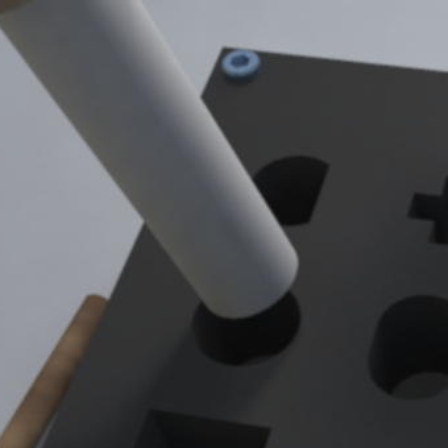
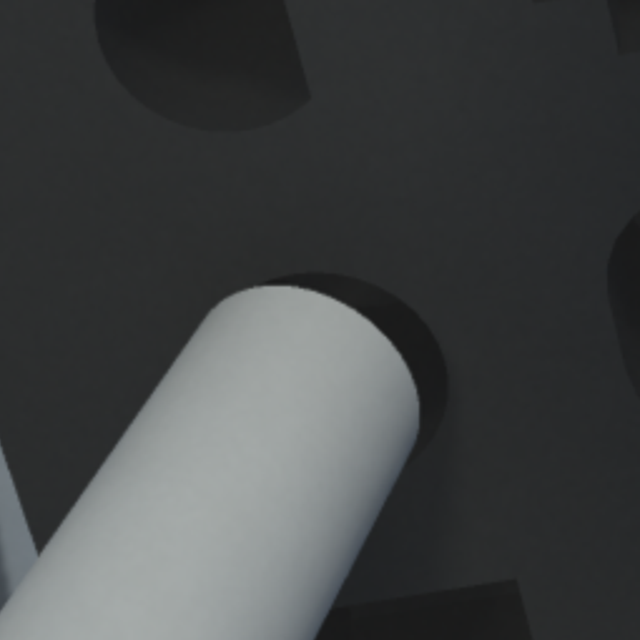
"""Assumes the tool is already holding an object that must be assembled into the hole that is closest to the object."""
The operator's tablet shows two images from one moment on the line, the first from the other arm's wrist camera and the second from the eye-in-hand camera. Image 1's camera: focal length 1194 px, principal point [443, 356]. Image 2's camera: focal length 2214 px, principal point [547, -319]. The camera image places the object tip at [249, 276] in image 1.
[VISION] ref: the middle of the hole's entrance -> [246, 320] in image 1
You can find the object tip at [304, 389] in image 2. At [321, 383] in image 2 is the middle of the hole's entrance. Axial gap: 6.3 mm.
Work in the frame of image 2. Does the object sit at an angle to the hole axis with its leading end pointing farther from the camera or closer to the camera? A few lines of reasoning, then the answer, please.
Leading end at [304, 389]
10 mm back along its center line: [240, 494]
If it were straight, that would be at [282, 490]
The difference has a component of 16.0 px farther from the camera
At about 13.91 px/mm, that's 16.0 / 13.91 = 1.2 mm
Its back end leans asin(1.2 / 10) = 7° that way, so its leading end points closer to the camera
=> Closer
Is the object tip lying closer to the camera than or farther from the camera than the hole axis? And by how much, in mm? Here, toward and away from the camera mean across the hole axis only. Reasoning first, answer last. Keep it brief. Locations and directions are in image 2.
Image 2: leading end at [304, 389], hole at [321, 383]
Image 1: leading end at [249, 276], hole at [246, 320]
Let g be the gap along the axis, d the offset away from image 2's camera, and s the offset to the right in image 2
s ≈ -1.0 mm
In image 2 it looks 0.6 mm out along the axis: 0.59 g + 0.81 d = 0.6
In image 1 it looks 6.3 mm out along the axis: 0.61 g - 0.45 d - 0.65 s = 6.3
Solving: g = 6.4 mm, d = -3.9 mm
=> 3.9 mm closer
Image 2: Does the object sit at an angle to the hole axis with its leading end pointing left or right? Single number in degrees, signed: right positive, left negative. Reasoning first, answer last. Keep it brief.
Leading end at [304, 389]
10 mm back along its center line: [240, 494]
If it were straight, that would be at [282, 490]
The difference has a component of 39.5 px left
At about 16.62 px/mm, that's 39.5 / 16.62 = 2.4 mm
Its back end leans asin(2.4 / 10) = 14° that way, so its leading end points right
=> +14
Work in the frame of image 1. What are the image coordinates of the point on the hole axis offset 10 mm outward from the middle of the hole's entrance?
[233, 281]
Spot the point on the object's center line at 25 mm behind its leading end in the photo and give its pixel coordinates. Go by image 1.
[172, 162]
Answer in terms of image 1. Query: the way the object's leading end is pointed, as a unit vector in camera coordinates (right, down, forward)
[0.30, 0.58, 0.76]
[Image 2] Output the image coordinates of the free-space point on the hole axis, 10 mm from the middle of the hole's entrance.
[302, 478]
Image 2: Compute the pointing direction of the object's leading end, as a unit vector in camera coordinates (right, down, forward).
[0.28, -0.35, 0.89]
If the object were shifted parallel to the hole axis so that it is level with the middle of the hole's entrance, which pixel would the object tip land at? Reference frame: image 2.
[316, 332]
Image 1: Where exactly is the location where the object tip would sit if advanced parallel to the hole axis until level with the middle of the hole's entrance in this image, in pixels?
[257, 301]
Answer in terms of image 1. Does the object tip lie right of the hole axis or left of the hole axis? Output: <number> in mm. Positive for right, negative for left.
+2.5
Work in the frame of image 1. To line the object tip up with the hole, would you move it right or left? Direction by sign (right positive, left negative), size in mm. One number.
-2.5
